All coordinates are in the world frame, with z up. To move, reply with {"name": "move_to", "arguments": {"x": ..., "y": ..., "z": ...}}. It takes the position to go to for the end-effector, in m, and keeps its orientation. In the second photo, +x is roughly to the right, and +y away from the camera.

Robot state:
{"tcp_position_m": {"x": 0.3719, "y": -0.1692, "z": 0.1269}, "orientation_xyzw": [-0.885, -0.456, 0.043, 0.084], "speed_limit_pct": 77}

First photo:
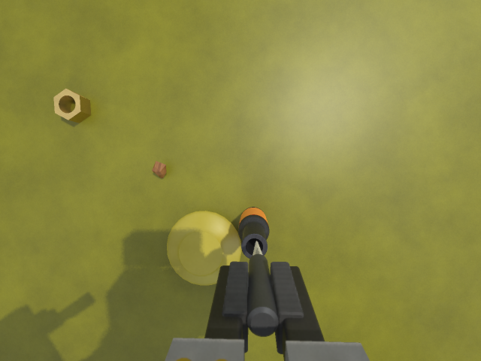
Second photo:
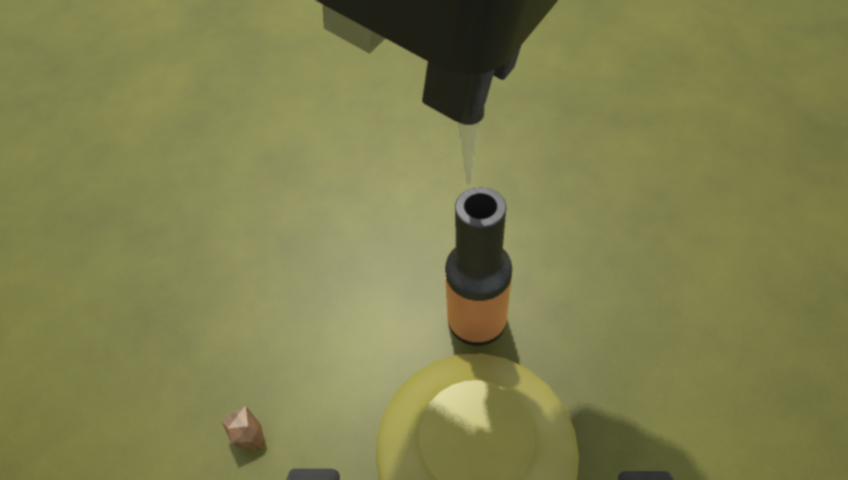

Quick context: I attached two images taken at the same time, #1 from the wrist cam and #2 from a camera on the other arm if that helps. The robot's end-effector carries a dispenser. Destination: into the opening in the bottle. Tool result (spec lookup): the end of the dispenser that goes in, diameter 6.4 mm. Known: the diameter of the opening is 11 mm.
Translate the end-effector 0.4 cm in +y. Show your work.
Now at {"x": 0.3719, "y": -0.1692, "z": 0.1269}
Move by {"x": 0.0000, "y": 0.0040, "z": 0.0000}
x: 0.3719 + 0.0000 = 0.3719
y: -0.1692 + 0.0040 = -0.1652
z: 0.1269 + 0.0000 = 0.1269
=> {"name": "move_to", "arguments": {"x": 0.3719, "y": -0.1652, "z": 0.1269}}
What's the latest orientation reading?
[-0.885, -0.456, 0.043, 0.084]
